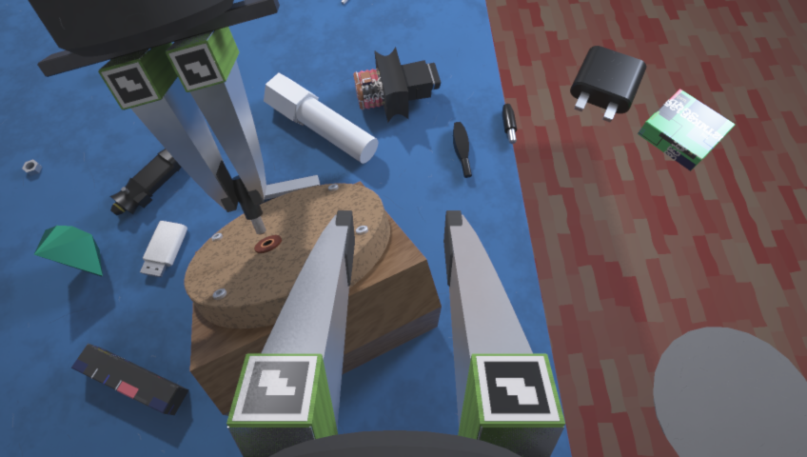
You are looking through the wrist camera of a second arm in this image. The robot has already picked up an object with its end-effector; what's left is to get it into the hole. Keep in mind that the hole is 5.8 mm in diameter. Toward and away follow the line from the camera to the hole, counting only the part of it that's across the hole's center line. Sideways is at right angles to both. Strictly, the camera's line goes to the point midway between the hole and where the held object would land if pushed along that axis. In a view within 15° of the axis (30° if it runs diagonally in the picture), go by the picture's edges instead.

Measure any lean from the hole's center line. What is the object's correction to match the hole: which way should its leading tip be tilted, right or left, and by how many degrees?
Right, 4.0 degrees
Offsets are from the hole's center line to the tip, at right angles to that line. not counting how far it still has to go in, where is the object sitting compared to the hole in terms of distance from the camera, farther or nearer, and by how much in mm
nearer, 4.7 mm
